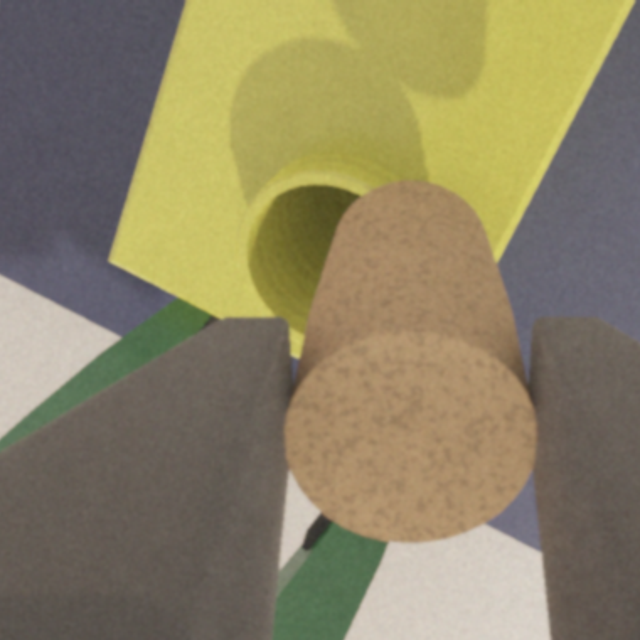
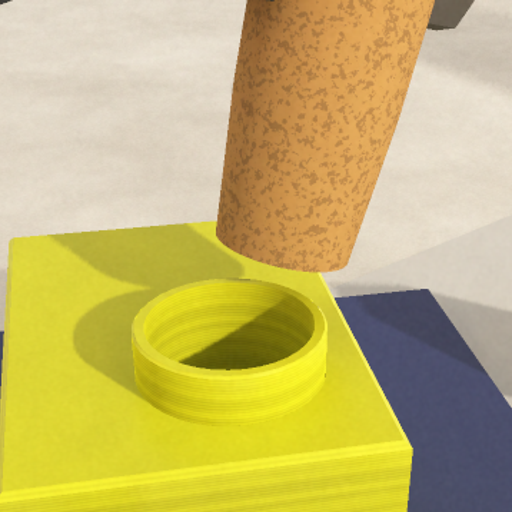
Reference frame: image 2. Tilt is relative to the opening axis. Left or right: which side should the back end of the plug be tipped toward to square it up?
Left

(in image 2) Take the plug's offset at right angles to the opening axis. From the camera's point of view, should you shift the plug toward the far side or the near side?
The near side

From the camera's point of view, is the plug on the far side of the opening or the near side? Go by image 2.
The far side

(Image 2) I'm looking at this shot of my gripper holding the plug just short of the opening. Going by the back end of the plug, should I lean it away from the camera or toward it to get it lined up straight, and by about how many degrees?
Toward the camera, 8°

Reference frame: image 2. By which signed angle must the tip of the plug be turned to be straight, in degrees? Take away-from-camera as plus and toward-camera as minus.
+8°

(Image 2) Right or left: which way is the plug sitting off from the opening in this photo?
right
